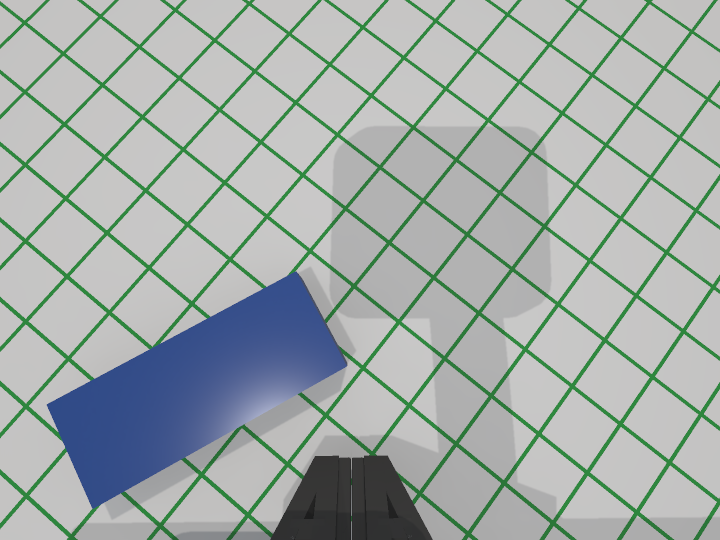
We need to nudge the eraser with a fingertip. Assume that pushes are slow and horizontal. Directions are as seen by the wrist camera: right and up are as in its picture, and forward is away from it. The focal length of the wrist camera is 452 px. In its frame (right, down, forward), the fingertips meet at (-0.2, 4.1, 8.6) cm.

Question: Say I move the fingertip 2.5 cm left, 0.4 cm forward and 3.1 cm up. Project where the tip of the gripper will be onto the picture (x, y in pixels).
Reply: (225, 322)

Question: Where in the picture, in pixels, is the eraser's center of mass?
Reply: (208, 382)

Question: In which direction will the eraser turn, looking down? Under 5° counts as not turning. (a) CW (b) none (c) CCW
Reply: c

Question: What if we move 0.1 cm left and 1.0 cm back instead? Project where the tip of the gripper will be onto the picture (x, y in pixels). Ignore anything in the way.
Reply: (345, 514)

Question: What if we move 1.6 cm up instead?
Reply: (351, 401)
